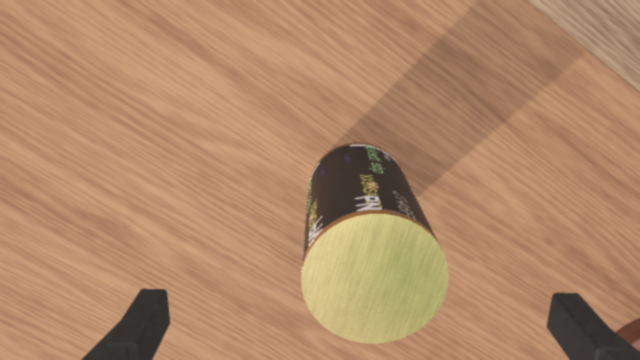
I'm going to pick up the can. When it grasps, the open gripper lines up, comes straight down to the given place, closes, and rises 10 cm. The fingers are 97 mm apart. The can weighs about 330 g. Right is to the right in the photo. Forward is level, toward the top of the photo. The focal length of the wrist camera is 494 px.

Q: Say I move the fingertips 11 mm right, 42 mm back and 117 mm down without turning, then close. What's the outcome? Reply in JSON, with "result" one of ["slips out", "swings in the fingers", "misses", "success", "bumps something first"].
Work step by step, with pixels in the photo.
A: Open fingertips: (267, 248) and (458, 250)
Their height above the table: 91 mm
Way in: clear.
The fingers overlap it by 31 mm from their tips.
Width at the pads: 65 mm
Once gripped, the pads press on it head-on.
Weight: about 330 g
Center of mass: (363, 226), 1 mm horizontally from the middle of where it's gripped
The pads can hold that.
Answer: {"result": "success"}

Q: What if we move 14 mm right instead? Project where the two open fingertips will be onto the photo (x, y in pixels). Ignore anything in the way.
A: (223, 306) and (602, 310)

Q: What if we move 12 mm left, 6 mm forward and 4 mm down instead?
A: (126, 277) and (498, 281)
